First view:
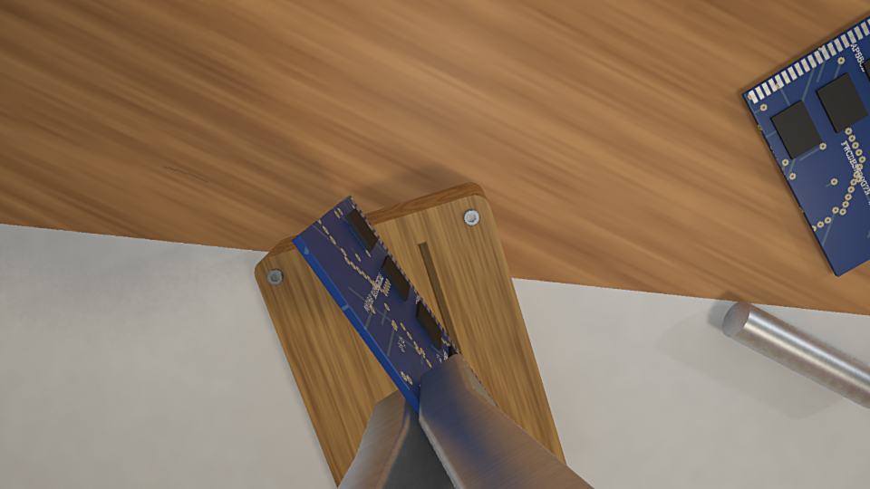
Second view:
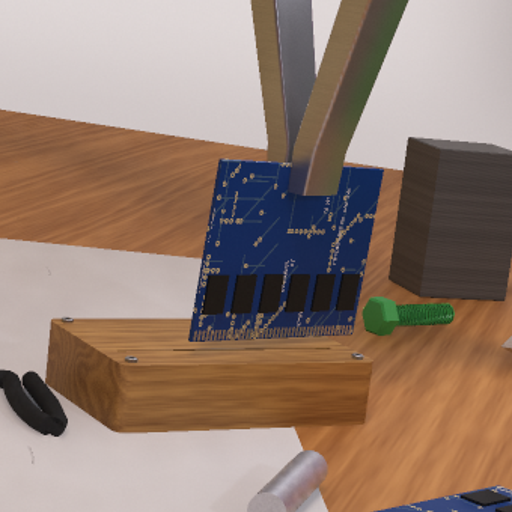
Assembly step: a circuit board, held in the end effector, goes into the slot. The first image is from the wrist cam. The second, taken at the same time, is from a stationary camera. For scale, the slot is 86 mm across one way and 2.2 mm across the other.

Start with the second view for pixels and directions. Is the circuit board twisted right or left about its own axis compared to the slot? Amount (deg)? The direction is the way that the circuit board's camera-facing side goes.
right, 17°
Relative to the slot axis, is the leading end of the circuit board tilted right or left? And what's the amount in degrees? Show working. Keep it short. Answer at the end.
Leading end at (274, 337)
50 mm back along its center line: (298, 202)
If it were straight, that would be at (291, 201)
The difference has a component of 7.8 px right
At about 2.81 px/mm, that's 7.8 / 2.81 = 2.8 mm
Its back end leans asin(2.8 / 50) = 3° that way, so its leading end points left
So: left, 3°
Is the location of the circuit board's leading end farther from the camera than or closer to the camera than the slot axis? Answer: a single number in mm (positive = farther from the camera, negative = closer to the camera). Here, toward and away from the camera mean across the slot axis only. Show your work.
The second view: leading end at (274, 337), slot at (226, 349)
The first view: leading end at (439, 328), slot at (468, 386)
Let g be the gap along the axis, d the offset away from the second view's camera, and s the offset to the right in the second view
s ≈ 16.4 mm
In the second view it looks 6.1 mm out along the axis: 0.97 g + 0.23 d = 6.1
In the first view it looks -5.9 mm across the axis (right is positive): -0.95 d + 0.33 s = -5.9
Solving: g = 3.5 mm, d = 11.9 mm
So: 11.9
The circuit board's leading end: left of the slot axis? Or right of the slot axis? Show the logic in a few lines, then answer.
Leading end at (274, 337), slot at (226, 349)
Gap along the axis ≈ 3.5 mm
Pushed straight in, it lands at (272, 347)
Its miss has a component of 45.6 px right
Scale that way ≈ 2.79 px/mm
Offset = 45.6 / 2.79 = 16.3 mm
So: right
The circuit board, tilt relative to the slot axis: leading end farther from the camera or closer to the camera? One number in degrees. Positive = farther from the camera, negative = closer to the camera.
-1
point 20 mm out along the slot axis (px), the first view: (471, 422)
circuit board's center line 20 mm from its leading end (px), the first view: (440, 353)
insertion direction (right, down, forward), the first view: [0.00, -0.23, 0.97]
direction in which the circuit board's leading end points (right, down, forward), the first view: [0.01, -0.18, 0.98]
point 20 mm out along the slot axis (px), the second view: (233, 294)
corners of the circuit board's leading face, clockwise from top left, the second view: (192, 340), (345, 333), (348, 335), (195, 342)
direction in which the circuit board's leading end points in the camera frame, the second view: [-0.18, 0.96, 0.22]
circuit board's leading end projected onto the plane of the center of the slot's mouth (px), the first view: (439, 323)
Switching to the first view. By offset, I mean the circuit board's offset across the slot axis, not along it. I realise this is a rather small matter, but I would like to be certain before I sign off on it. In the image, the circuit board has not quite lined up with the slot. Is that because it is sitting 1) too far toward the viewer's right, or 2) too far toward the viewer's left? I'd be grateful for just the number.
2
